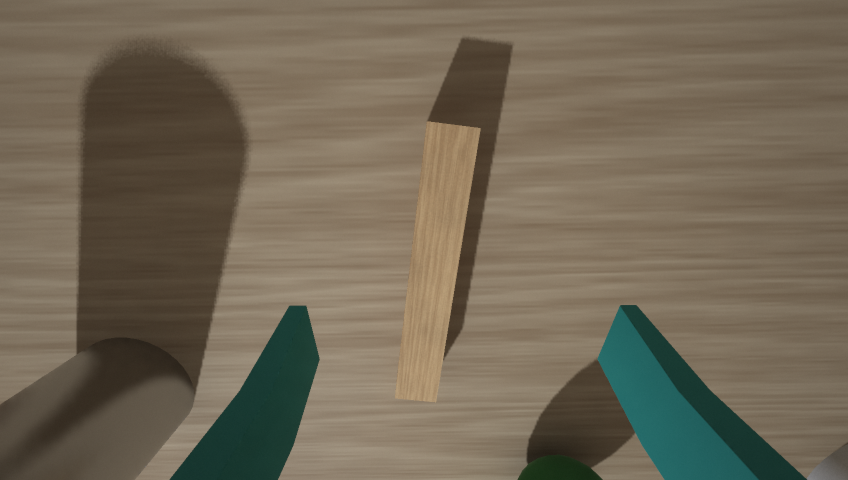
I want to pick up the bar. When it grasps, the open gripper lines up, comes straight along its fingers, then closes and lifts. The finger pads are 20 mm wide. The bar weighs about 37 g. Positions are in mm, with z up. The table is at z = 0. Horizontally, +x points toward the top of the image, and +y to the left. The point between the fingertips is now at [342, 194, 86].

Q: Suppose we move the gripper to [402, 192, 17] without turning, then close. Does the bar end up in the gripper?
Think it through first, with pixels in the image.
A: Open fingertips: [355, 106] and [546, 106]
Their height above the table: 17 mm
Way in: clear.
The fingers overlap it by 7 mm from their tips.
Width at the pads: 21 mm
Once gripped, the pads press on it head-on.
Weight: about 37 g
Center of mass: [431, 271]
The pads can hold that.
Answer: Yes.

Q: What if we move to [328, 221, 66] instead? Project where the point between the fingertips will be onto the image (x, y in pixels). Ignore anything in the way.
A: [369, 336]

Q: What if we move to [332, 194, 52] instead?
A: [450, 305]

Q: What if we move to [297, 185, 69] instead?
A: [475, 417]

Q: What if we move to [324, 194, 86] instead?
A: [458, 389]
